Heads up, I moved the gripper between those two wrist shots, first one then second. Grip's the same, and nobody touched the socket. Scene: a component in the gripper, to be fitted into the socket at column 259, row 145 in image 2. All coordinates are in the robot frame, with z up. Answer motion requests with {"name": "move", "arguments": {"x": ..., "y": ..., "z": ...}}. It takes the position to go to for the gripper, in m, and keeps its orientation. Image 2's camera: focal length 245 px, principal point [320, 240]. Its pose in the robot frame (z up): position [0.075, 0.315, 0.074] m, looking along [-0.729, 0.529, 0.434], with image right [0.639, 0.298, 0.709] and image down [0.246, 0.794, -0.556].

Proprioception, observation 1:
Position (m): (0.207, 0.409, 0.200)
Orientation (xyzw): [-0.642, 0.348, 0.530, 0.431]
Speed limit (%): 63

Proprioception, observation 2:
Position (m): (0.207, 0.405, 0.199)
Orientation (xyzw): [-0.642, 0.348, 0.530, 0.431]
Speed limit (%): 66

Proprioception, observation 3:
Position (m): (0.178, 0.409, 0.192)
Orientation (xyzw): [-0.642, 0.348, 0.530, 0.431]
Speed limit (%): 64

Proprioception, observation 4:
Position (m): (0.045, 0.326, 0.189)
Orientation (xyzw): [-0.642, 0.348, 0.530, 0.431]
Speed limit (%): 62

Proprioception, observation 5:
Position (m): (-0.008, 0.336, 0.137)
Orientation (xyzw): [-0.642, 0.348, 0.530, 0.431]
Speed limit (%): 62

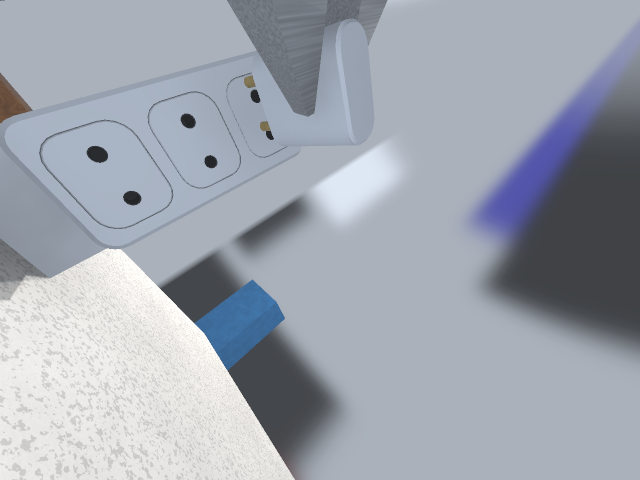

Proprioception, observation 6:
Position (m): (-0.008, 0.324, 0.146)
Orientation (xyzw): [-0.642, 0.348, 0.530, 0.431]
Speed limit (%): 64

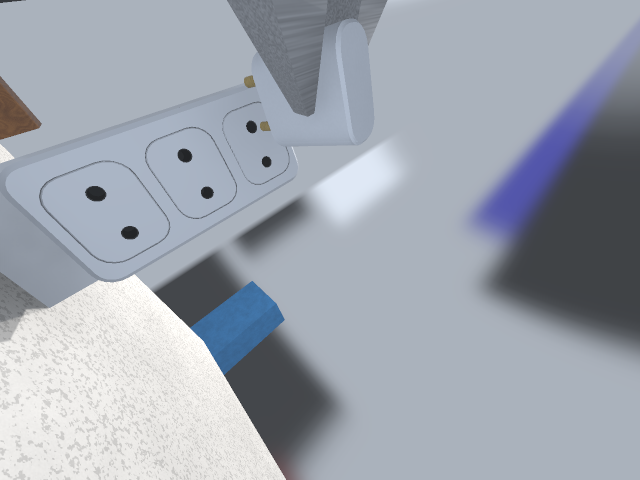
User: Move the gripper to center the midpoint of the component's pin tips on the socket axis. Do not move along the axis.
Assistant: {"name": "move", "arguments": {"x": -0.008, "y": 0.342, "z": 0.145}}
